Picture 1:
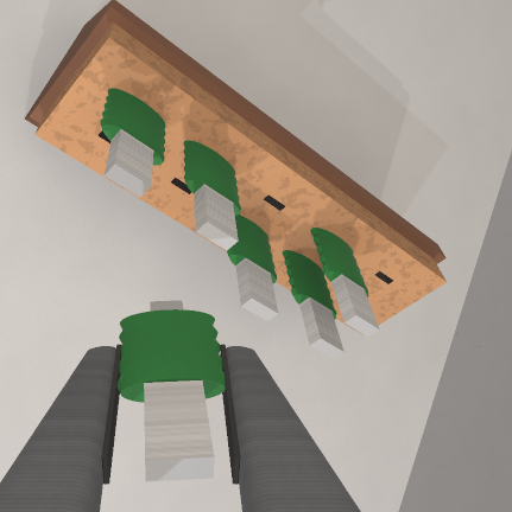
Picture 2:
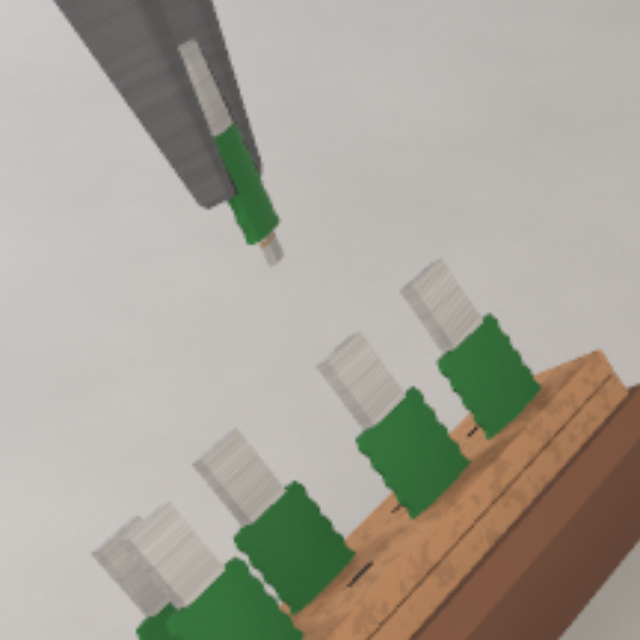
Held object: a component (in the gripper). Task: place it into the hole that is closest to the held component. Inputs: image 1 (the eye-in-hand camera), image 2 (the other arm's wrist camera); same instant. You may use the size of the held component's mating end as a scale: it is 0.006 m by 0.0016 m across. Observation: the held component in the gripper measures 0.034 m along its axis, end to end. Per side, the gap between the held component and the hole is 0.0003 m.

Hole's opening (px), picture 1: [182, 185]
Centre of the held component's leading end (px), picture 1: [166, 304]
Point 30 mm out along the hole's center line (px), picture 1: [183, 269]
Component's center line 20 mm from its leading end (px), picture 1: [172, 385]
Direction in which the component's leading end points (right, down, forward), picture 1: [-0.06, -0.35, 0.94]
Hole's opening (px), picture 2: [404, 501]
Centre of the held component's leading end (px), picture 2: [277, 260]
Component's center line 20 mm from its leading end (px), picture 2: [221, 139]
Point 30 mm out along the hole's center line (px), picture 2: [299, 360]
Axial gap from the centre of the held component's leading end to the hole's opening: 45 mm
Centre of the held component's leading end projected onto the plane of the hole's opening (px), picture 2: [434, 476]
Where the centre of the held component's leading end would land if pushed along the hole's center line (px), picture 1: [169, 166]
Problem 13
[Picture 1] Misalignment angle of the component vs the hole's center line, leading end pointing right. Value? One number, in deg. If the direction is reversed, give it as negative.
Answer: -4
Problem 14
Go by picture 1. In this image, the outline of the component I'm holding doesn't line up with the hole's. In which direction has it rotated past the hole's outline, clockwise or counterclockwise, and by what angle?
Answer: Counterclockwise, 38°.
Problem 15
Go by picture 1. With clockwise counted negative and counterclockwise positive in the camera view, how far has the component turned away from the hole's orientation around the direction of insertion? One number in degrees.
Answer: +38°
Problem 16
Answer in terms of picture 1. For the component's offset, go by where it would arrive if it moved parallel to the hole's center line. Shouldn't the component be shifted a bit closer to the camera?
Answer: No
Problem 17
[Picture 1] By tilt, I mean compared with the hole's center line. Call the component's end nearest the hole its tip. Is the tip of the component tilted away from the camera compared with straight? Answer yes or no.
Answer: yes
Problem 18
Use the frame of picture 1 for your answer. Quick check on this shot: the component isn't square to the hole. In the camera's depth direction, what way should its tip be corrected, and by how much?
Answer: Toward the camera, 14°
